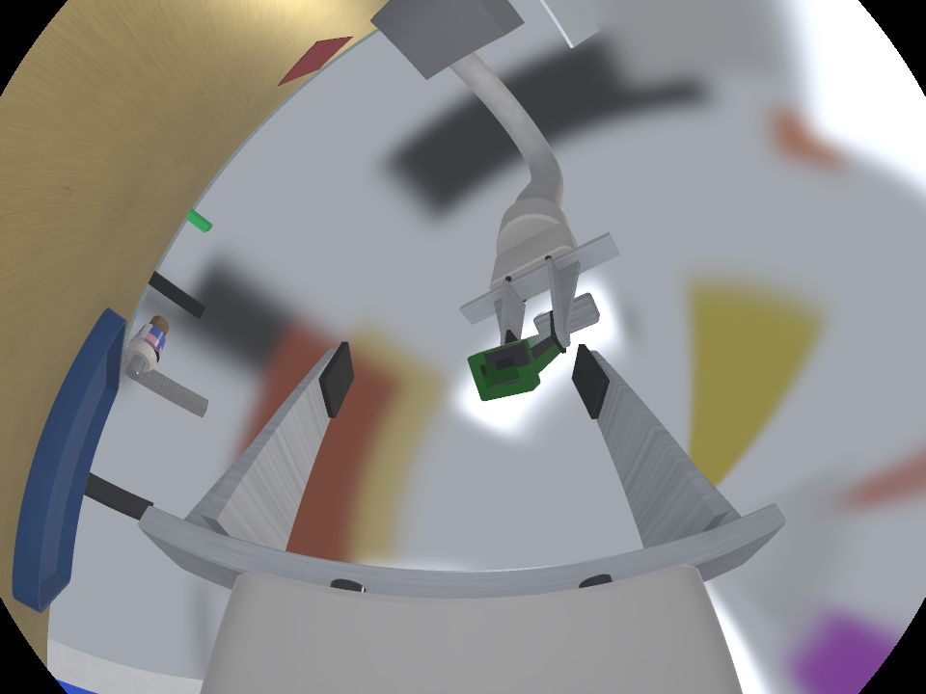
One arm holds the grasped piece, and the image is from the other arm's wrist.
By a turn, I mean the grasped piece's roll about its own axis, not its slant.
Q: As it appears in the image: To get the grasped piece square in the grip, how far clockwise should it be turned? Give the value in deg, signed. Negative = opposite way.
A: -5
